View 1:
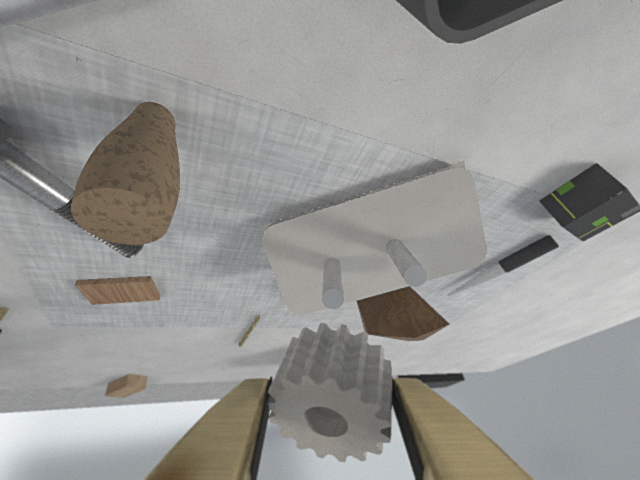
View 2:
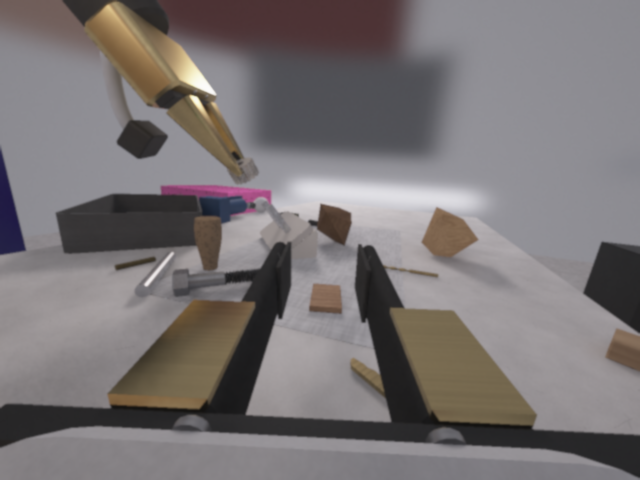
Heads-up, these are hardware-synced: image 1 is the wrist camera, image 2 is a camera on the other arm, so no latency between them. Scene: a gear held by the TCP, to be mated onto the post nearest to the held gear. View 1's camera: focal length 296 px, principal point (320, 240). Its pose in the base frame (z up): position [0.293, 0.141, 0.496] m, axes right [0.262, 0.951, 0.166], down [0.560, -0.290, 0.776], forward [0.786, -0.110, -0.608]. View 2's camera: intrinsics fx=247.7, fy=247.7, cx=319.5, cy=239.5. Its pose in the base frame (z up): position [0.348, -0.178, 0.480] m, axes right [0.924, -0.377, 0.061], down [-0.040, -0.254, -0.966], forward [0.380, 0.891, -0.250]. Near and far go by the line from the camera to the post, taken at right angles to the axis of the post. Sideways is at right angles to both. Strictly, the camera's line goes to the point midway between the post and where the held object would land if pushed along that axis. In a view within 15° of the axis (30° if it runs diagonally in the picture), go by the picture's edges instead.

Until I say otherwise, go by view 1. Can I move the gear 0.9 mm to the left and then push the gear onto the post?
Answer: Not yet. Tilt the gear's tail end 12 deg to the right and 10 deg toward the viewer, pivoting on its leading end. Then make that move, and slide it straight on.
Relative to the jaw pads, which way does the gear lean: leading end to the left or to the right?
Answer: Right
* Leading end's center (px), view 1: (337, 364)
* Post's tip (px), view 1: (332, 299)
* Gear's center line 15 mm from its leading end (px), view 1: (327, 413)
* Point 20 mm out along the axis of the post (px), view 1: (333, 324)
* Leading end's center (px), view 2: (247, 177)
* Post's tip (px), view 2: (269, 206)
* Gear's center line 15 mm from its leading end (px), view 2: (240, 165)
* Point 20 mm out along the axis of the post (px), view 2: (258, 192)
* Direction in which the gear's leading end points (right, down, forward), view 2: [0.32, 0.72, 0.62]
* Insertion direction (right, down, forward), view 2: [0.52, 0.74, 0.43]
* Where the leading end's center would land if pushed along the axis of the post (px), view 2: (269, 205)
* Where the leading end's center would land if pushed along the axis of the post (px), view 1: (335, 299)
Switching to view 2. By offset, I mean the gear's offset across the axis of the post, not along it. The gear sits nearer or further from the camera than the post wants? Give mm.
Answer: Further, 0.9 mm.
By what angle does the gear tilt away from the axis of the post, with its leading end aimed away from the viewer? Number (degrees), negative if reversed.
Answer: 14
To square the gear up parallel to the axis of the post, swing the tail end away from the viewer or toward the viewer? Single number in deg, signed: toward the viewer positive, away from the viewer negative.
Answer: -14
